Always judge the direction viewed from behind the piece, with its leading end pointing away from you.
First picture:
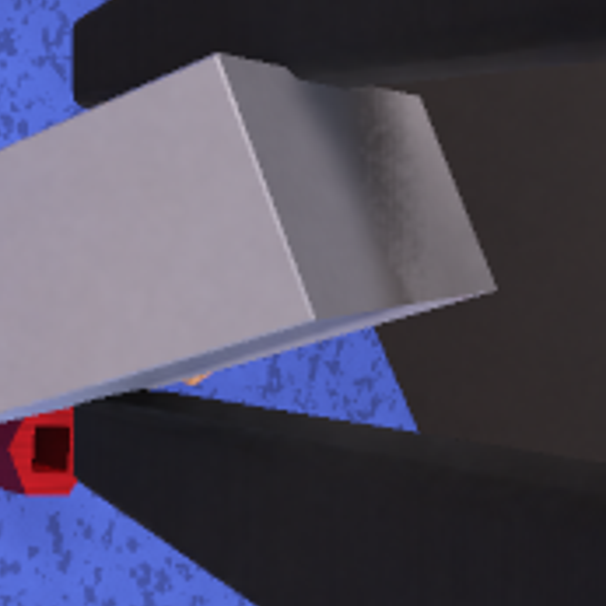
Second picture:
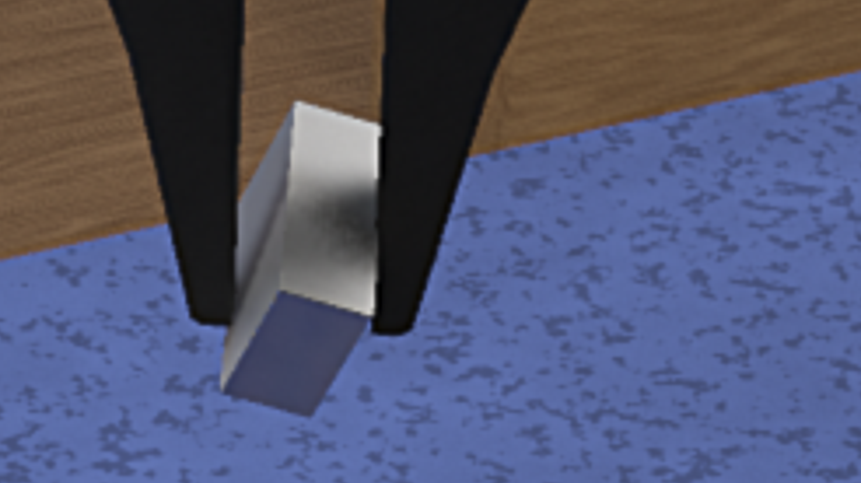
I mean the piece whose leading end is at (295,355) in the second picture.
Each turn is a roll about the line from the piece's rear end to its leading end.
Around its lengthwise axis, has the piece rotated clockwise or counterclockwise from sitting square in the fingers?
Counterclockwise
